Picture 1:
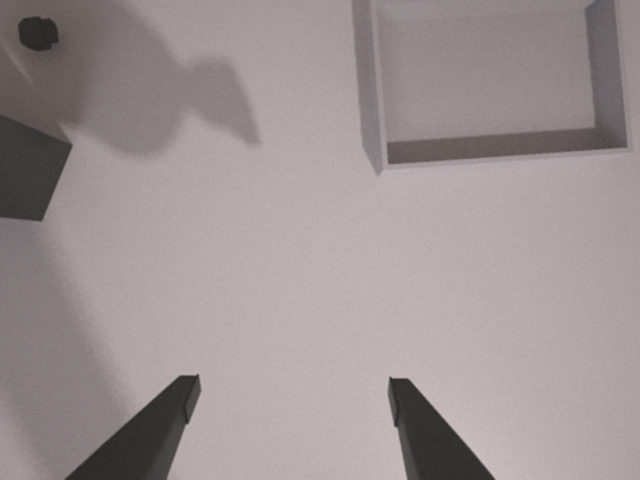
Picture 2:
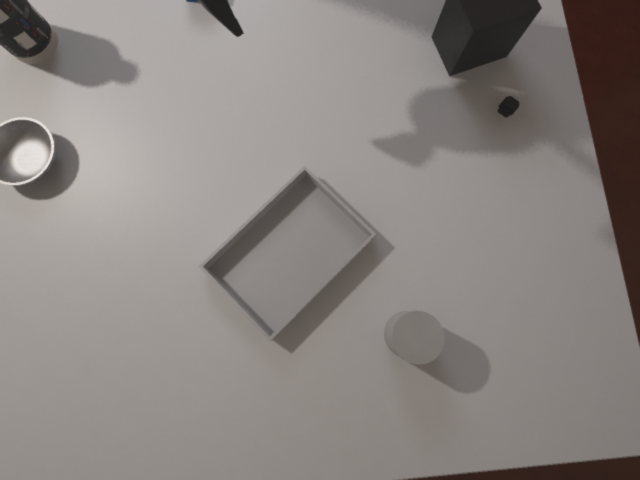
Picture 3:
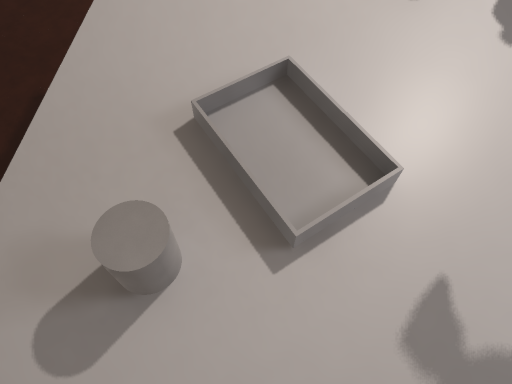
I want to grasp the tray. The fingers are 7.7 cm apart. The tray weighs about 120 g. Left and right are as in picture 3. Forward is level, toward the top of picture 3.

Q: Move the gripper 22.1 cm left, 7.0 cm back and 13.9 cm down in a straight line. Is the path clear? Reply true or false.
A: true
